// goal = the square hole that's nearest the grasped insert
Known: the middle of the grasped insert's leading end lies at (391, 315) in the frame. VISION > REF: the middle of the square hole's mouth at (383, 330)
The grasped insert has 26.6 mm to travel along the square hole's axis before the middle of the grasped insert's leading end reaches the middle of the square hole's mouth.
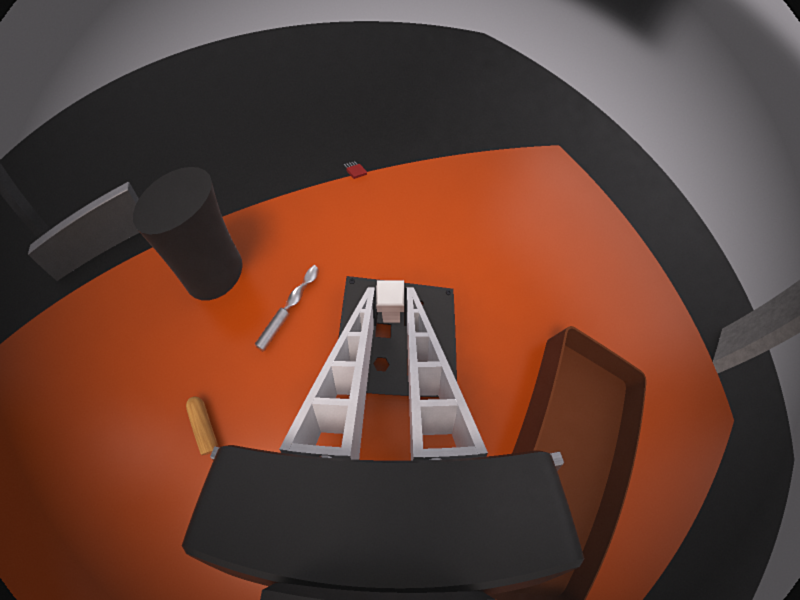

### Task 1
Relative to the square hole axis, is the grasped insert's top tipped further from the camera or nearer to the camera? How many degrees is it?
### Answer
6° nearer
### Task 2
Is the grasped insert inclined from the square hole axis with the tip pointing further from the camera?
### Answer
Yes
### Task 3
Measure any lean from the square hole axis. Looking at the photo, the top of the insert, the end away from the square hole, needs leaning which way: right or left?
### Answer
right
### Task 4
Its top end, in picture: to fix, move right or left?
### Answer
right
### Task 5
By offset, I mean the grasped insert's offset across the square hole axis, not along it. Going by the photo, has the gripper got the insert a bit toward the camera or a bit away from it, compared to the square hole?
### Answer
A bit away from the camera, 3.0 mm.
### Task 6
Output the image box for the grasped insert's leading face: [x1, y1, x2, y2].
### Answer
[383, 307, 400, 322]
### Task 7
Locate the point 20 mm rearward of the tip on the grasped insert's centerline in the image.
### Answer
(391, 304)
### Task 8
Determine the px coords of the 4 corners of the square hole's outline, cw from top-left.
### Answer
(376, 322), (391, 323), (390, 338), (375, 336)
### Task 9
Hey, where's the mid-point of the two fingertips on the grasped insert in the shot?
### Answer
(390, 298)
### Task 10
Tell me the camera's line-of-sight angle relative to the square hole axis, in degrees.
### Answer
22
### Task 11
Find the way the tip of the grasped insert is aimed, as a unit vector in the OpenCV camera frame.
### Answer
[0.00, 0.40, 0.92]
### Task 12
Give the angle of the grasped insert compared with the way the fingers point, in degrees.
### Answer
53
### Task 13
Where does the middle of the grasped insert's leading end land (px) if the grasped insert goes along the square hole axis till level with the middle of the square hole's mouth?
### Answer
(387, 327)
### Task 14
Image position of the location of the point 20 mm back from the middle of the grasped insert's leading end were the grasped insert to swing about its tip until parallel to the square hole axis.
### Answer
(396, 303)
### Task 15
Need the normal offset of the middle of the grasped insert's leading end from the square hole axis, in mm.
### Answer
3.7
